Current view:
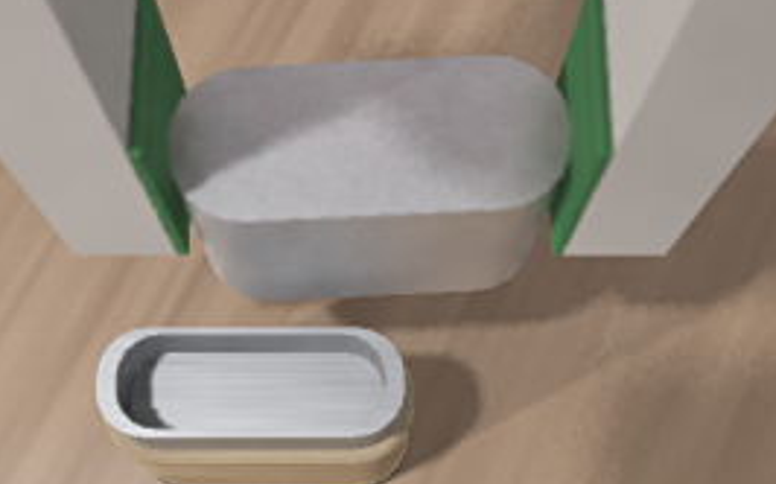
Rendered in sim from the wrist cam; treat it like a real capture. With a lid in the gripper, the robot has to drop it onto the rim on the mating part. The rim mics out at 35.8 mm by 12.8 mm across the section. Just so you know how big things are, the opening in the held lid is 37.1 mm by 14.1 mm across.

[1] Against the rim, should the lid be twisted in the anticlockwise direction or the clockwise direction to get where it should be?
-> clockwise

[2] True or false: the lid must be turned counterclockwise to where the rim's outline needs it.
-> False

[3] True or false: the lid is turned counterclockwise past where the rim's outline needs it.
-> True

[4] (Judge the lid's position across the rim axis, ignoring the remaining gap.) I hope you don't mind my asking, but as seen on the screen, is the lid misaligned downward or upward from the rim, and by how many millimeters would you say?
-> Upward, 18.2 mm

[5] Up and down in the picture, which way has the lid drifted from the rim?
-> Up

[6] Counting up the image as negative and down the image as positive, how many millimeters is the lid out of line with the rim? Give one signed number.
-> -18.2 mm

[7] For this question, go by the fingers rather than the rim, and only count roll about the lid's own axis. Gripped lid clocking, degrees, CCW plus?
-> +2.9°

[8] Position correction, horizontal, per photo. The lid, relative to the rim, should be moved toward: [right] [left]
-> Left

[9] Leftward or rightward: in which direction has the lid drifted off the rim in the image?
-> Rightward

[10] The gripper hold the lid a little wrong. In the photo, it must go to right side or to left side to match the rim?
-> Left side
